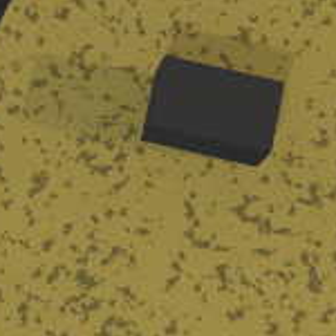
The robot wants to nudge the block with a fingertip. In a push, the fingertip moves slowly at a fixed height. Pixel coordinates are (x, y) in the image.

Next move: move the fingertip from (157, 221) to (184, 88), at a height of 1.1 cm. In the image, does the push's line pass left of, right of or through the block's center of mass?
Left of it

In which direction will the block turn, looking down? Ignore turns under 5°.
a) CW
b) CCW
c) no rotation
a
